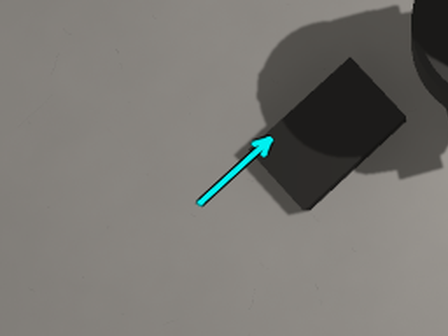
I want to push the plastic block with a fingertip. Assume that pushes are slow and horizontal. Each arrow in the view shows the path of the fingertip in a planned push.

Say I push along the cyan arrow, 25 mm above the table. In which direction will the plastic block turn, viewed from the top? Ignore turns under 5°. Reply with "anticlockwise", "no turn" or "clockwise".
clockwise
